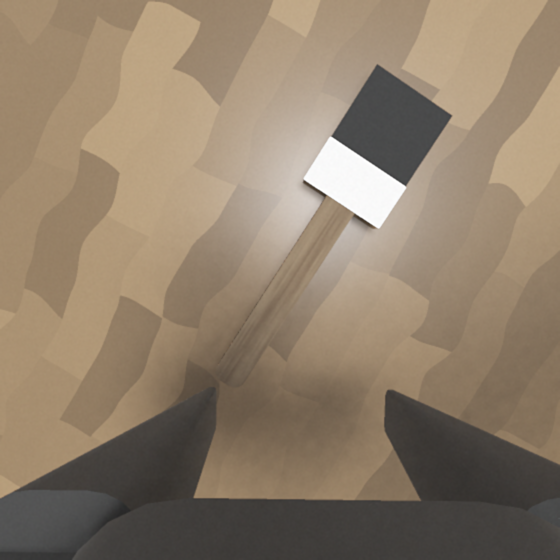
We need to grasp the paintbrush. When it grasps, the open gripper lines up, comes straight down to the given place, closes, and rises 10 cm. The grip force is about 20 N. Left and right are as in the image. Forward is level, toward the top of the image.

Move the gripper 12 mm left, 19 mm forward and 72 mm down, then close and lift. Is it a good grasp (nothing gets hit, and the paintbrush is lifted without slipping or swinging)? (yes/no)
yes
